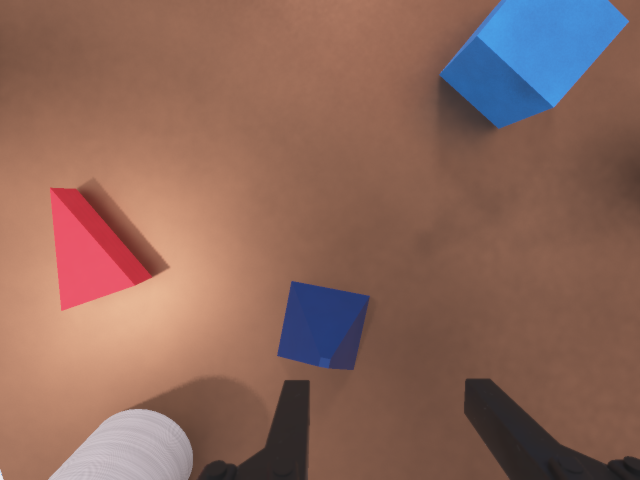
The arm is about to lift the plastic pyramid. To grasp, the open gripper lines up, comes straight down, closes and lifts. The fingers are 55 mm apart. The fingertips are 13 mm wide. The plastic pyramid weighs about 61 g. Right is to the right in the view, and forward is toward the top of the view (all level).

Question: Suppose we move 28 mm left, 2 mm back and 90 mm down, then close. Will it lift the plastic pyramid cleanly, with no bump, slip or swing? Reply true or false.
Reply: false
